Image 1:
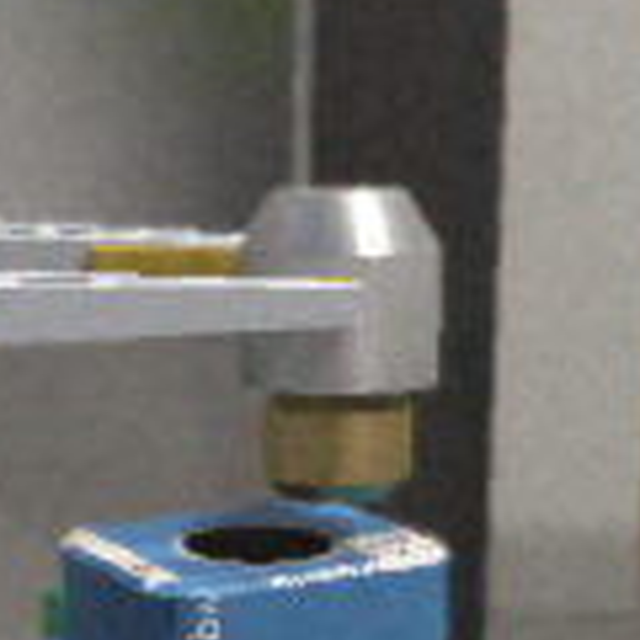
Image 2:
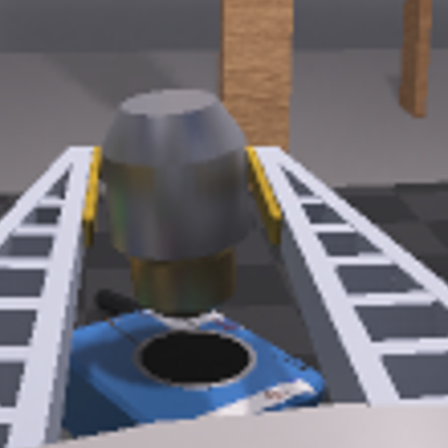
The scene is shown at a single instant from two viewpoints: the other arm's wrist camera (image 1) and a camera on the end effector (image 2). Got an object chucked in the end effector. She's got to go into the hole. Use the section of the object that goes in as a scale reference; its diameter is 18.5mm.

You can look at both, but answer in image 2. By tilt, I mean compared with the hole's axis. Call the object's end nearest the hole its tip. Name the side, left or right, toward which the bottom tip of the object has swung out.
right
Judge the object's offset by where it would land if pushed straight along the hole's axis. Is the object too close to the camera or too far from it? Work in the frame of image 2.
Too far
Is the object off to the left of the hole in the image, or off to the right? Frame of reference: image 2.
It's off to the left.
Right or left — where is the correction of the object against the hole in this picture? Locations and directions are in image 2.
Right
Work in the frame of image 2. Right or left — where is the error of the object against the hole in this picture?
Left
